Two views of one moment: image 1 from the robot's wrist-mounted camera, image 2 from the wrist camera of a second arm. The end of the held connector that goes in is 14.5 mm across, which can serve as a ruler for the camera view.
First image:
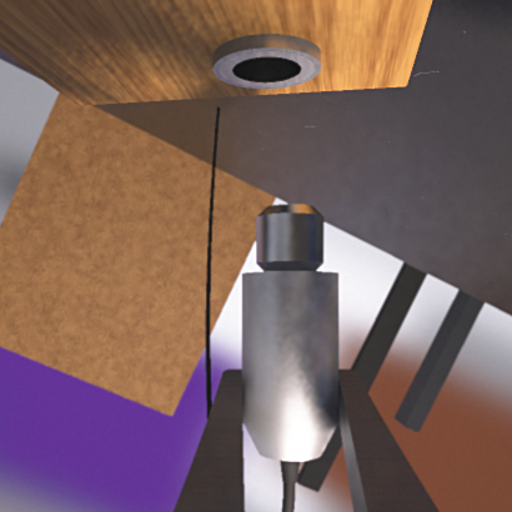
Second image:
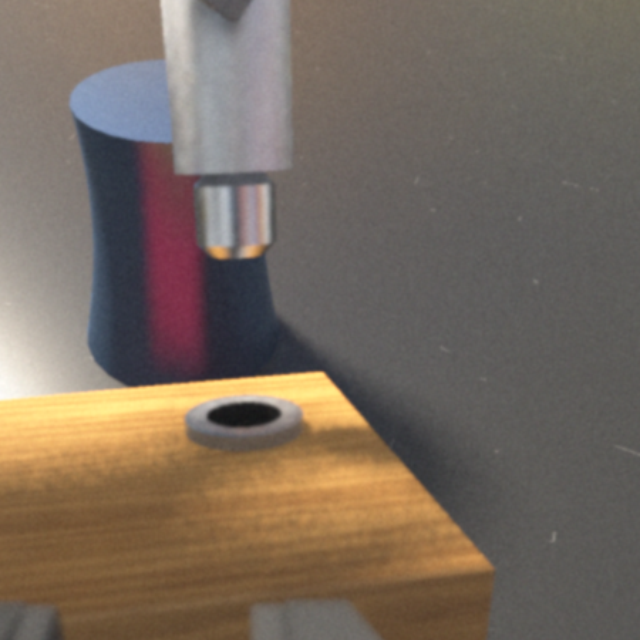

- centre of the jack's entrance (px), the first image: (266, 70)
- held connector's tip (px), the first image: (289, 207)
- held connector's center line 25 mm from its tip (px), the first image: (289, 325)
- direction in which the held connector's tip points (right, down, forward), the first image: [0.00, -1.00, 0.01]
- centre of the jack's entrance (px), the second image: (243, 414)
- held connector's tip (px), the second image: (237, 254)
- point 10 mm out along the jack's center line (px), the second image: (241, 364)
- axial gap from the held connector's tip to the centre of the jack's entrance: 29.4 mm
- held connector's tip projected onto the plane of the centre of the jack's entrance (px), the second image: (244, 405)
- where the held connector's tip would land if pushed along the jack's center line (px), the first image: (290, 70)

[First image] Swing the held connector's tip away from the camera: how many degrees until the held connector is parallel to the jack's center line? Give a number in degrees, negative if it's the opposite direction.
0
